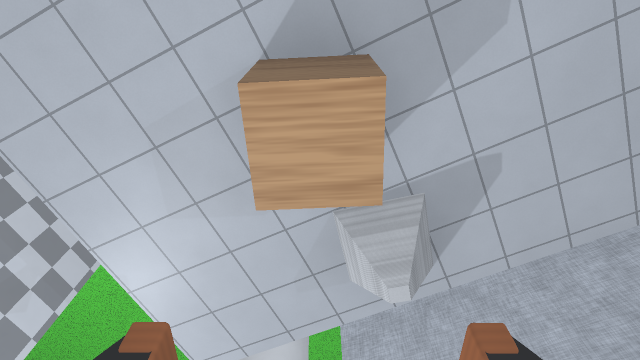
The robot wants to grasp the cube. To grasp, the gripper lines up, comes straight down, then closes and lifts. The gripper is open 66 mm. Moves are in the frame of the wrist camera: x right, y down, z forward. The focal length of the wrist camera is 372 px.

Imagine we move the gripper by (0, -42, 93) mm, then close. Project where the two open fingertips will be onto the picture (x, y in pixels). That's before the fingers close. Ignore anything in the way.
(251, 170) and (389, 170)

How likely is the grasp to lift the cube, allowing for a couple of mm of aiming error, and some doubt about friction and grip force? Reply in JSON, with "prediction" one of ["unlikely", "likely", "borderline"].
{"prediction": "likely"}

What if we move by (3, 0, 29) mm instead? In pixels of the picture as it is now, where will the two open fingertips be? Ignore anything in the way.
(220, 301) and (436, 301)
